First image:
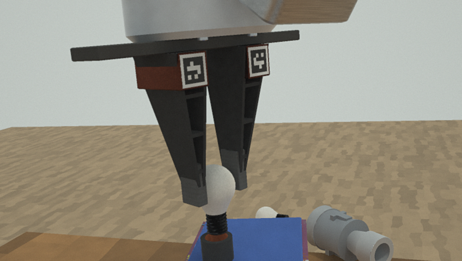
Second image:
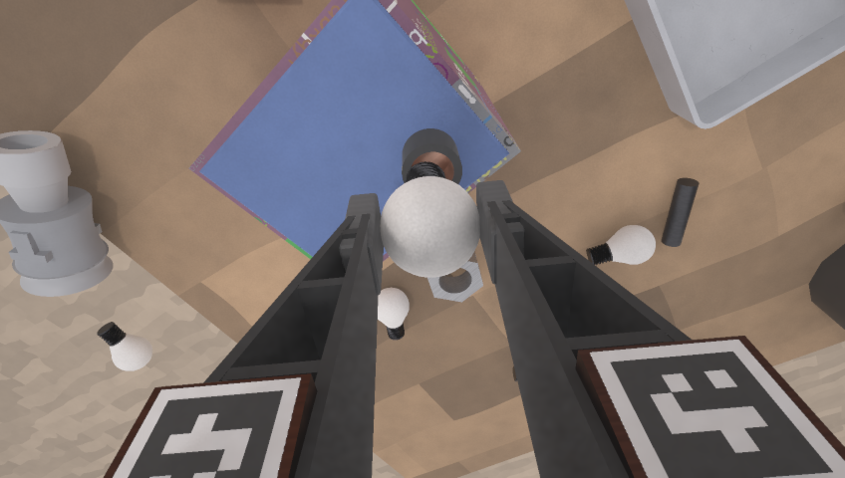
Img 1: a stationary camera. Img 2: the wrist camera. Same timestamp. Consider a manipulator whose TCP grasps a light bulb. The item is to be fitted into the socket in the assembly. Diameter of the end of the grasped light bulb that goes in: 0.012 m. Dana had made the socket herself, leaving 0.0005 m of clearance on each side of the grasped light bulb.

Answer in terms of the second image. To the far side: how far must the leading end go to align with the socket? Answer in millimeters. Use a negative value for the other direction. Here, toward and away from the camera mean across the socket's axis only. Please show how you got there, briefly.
The second image: leading end at (425, 179), socket at (432, 172)
The first image: leading end at (217, 231), socket at (216, 236)
Let g be the gap along the axis, d the offset away from the second image's camera, and s the offset to the right in the second image
s ≈ -2.1 mm
In the second image it looks 1.7 mm out along the axis: 0.42 g + 0.91 d + 0.02 s = 1.7
In the first image it looks 2.8 mm out along the axis: 0.91 g + 0.3 d - 0.27 s = 2.8
Solving: g = 2.1 mm, d = 0.9 mm
Answer: -0.9
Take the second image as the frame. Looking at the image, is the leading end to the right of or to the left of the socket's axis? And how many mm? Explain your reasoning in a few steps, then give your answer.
Leading end at (425, 179), socket at (432, 172)
Gap along the axis ≈ 2.1 mm
Pushed straight in, it lands at (425, 176)
Its miss has a component of 7.3 px left
Scale that way ≈ 3.4 px/mm
Offset = 7.3 / 3.4 = 2.1 mm
Answer: 2.1 mm left
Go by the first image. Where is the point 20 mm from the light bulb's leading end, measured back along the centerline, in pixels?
(214, 197)
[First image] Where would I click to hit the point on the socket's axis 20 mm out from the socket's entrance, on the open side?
(213, 202)
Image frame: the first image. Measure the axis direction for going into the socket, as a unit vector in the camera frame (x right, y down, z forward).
[0.08, 0.98, 0.20]
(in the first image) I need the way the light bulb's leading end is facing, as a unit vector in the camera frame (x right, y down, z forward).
[0.08, 0.98, 0.20]
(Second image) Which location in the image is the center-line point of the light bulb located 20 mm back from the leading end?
(428, 213)
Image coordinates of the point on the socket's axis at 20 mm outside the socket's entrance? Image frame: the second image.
(436, 205)
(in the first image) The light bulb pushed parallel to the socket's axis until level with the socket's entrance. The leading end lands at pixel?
(217, 234)
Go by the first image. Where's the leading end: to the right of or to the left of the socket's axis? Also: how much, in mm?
1.0 mm right
